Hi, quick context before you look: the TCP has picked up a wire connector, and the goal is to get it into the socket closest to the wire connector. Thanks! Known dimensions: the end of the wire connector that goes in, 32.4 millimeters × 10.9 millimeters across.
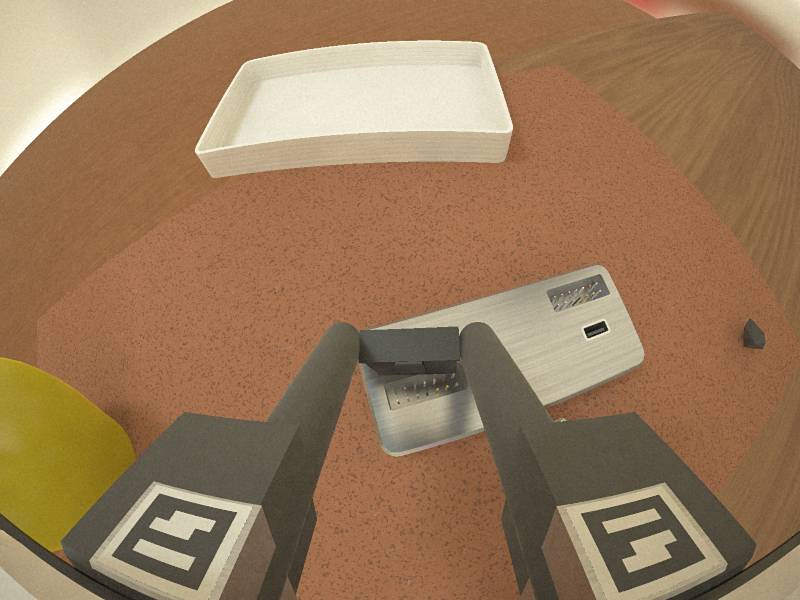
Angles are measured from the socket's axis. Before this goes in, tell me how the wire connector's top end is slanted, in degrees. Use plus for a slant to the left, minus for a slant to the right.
+6°
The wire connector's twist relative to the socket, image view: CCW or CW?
CW
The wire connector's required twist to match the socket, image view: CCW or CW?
CCW
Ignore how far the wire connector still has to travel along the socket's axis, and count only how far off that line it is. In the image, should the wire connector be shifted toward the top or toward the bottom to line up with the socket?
Toward the bottom
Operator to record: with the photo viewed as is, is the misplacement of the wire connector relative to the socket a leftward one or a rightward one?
Leftward
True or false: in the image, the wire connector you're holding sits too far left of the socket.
True
